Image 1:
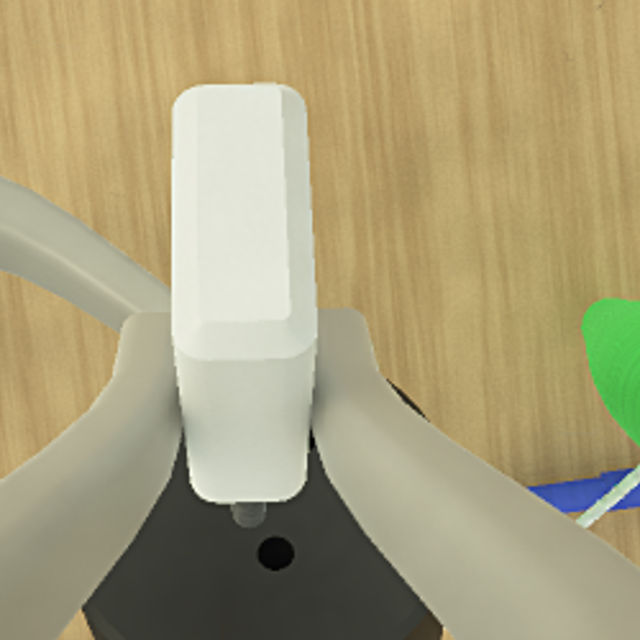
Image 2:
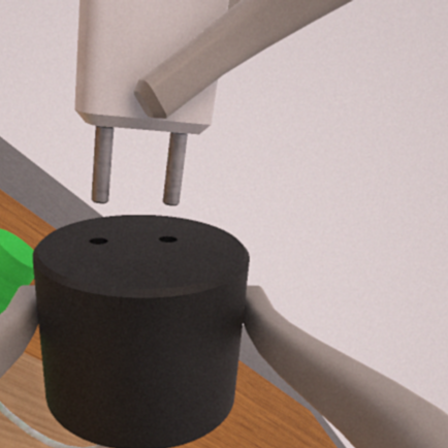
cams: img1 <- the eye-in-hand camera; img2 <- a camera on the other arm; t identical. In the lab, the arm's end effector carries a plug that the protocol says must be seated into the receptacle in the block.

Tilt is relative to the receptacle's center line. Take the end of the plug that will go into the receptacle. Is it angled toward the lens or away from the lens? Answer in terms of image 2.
Toward the lens
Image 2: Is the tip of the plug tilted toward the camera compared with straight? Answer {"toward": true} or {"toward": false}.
{"toward": true}
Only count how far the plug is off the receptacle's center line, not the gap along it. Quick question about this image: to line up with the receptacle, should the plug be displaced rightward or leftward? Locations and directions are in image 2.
It should be displaced leftward.
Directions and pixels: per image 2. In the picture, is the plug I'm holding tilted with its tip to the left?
Yes
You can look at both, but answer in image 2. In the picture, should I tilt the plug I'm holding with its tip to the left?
No
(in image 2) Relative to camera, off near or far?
Near
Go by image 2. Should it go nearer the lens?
No
